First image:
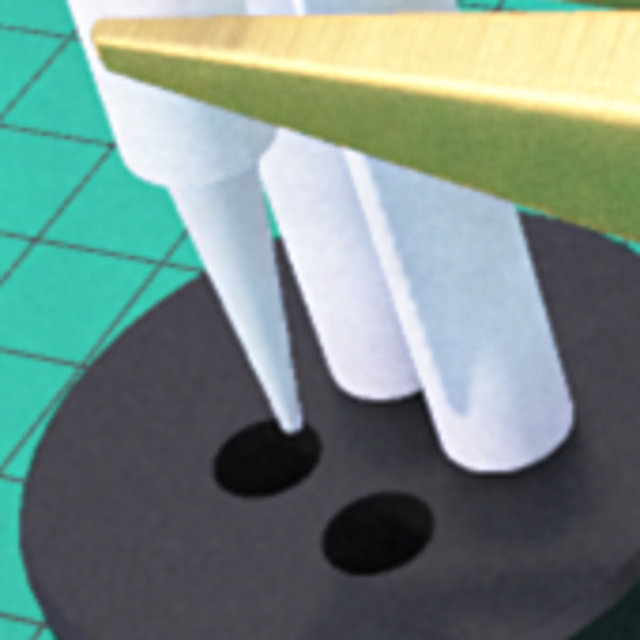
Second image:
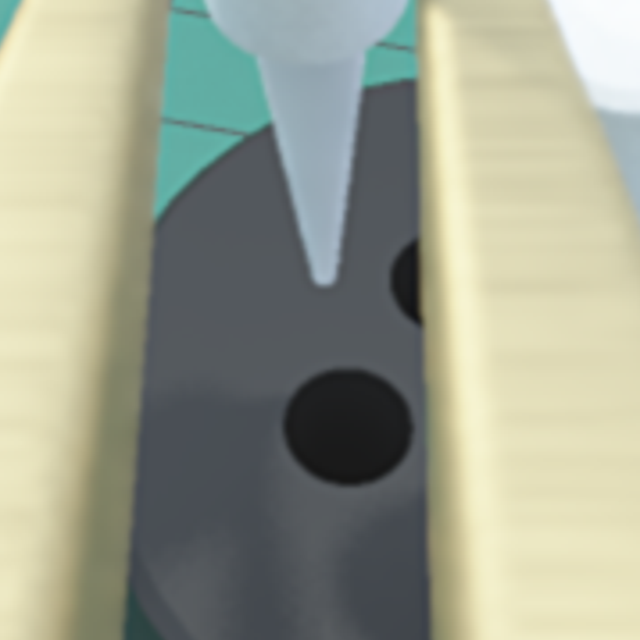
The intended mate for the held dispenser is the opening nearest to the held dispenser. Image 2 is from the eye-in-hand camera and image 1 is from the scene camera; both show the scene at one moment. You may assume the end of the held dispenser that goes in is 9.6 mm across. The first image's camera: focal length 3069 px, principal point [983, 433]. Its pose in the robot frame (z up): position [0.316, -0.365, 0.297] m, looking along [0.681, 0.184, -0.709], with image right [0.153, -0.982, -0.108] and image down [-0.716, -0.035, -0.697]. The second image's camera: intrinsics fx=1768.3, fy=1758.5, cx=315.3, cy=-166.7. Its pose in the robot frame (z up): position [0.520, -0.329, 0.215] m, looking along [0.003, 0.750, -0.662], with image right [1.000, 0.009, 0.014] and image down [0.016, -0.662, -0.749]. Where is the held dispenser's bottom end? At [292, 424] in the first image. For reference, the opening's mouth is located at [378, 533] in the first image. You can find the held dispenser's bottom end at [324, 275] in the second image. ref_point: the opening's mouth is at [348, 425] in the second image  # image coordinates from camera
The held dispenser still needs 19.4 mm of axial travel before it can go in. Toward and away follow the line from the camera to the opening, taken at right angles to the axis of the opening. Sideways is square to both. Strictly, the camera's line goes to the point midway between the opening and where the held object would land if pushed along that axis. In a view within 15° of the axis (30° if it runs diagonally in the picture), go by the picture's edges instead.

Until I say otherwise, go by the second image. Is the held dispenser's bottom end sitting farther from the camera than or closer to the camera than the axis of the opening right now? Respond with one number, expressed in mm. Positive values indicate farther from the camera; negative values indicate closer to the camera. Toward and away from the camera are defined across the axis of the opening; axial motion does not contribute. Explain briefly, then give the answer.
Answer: The second image: bottom at [324, 275], opening at [348, 425]
The first image: bottom at [292, 424], opening at [378, 533]
Let g be the gap along the axis, d the offset away from the second image's camera, and s the offset to the right in the second image
s ≈ -2.7 mm
In the second image it looks 12.6 mm out along the axis: 0.5 g + 0.87 d + 0.01 s = 12.6
In the first image it looks 13.6 mm out along the axis: 0.72 g + 0.38 d + 0.58 s = 13.6
Solving: g = 19.2 mm, d = 3.5 mm
Final answer: 3.5
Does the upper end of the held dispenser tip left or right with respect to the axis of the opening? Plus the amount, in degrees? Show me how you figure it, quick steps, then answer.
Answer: Bottom at [324, 275]
30 mm back along its center line: [312, 76]
If it were straight, that would be at [330, 52]
The difference has a component of 17.1 px left
At about 12.89 px/mm, that's 17.1 / 12.89 = 1.3 mm
Its upper end leans asin(1.3 / 30) = 2° that way, so its bottom points right
Final answer: 2 degrees left
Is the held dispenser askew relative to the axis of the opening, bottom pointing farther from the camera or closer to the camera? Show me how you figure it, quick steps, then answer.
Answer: If it were straight, the held dispenser would be seen about 34° from end-on
It's seen about 30° from end-on
Its upper end leans 34 - 30 = 4° closer to the camera, so its bottom points farther from the camera
Final answer: farther
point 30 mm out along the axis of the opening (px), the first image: [304, 334]
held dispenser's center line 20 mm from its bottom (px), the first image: [250, 290]
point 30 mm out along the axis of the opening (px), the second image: [357, 238]
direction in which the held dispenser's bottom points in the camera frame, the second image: [0.03, 0.70, 0.72]
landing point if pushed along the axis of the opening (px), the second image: [320, 392]
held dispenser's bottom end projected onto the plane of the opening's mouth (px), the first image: [340, 549]
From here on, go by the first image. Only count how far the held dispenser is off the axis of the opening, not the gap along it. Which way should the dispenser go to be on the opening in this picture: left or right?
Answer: right
